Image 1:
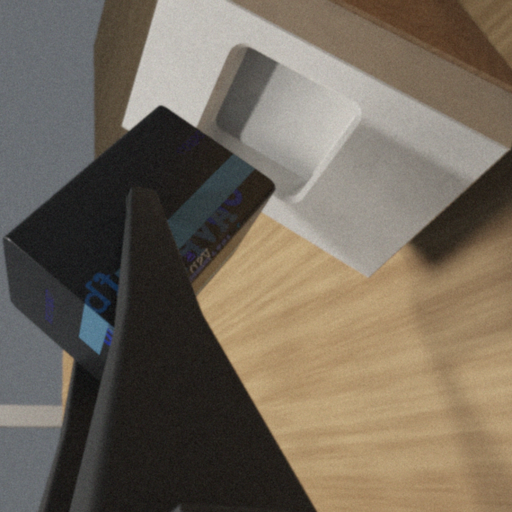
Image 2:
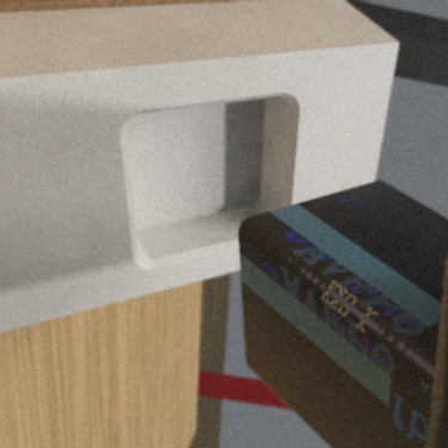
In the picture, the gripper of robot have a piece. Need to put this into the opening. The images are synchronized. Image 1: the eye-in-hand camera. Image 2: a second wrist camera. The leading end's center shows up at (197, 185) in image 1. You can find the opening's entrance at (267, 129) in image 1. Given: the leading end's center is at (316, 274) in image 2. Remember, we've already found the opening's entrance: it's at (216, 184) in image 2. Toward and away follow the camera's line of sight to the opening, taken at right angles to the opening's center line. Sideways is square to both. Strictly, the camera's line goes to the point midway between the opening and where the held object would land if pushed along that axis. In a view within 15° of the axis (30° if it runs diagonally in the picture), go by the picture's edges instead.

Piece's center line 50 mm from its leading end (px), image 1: (90, 292)
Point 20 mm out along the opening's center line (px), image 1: (244, 157)
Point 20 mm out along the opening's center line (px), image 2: (250, 225)
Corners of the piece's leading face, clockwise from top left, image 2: (236, 219), (387, 177), (376, 316), (246, 371)
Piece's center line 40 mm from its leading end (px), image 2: (427, 359)
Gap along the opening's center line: 43 mm
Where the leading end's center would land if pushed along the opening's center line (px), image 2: (237, 180)
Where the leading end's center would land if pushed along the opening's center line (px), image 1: (253, 120)

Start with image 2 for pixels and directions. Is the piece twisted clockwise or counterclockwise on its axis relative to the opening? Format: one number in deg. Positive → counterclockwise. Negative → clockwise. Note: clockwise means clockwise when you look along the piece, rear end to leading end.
0

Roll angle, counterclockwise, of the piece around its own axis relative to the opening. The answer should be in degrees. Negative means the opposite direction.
0

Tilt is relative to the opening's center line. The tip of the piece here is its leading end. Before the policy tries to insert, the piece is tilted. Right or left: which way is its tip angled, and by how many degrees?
Left, 9 degrees

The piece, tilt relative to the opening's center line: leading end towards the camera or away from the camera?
Away

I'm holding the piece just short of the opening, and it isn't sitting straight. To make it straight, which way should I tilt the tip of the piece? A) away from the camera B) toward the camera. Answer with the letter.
B

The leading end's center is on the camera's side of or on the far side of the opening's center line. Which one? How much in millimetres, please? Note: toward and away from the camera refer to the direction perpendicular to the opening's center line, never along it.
Far side, 3 mm

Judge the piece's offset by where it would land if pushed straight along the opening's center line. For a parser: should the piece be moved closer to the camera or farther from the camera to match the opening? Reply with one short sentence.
It should be moved closer to the camera.

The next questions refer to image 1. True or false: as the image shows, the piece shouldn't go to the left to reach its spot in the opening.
True

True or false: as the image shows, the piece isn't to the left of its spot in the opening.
False
